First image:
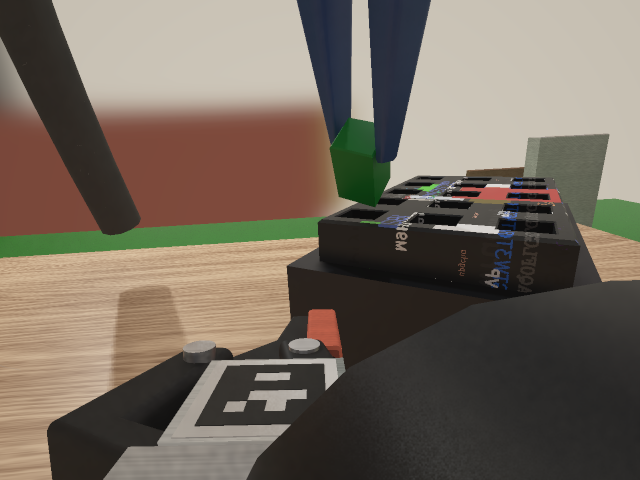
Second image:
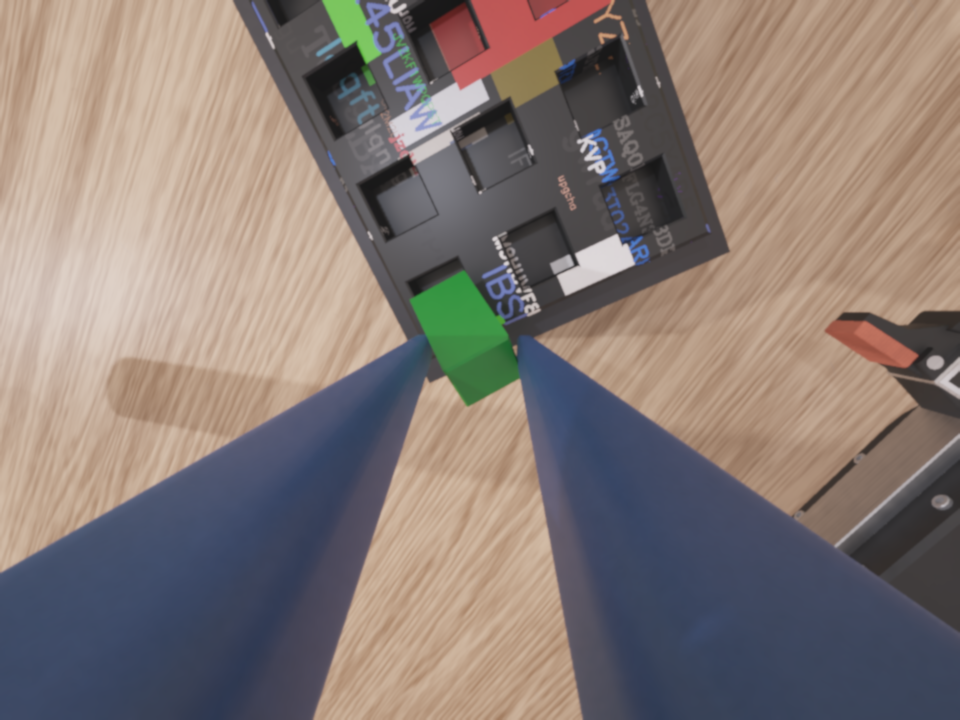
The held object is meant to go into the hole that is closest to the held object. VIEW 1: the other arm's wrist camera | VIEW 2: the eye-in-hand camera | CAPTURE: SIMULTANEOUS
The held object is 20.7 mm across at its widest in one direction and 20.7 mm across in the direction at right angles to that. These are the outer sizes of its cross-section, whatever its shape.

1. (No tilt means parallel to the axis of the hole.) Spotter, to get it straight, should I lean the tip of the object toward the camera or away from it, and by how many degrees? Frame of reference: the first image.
Toward the camera, 41°
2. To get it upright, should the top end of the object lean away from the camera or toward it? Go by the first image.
away
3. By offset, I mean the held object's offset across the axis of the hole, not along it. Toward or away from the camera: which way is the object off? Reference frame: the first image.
Toward the camera
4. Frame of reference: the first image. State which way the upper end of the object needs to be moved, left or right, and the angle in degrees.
Right, 3 degrees
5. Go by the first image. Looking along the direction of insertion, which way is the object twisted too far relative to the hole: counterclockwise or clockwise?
clockwise
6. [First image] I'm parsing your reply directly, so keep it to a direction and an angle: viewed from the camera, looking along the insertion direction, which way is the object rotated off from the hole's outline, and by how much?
clockwise 2°
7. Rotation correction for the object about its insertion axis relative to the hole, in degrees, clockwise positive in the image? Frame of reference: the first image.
-2
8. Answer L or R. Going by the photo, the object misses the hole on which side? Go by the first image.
R
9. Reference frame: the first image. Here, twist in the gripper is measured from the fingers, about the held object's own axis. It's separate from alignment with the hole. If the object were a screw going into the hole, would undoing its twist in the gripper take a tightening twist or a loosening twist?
It would take a tightening twist of 18 degrees.
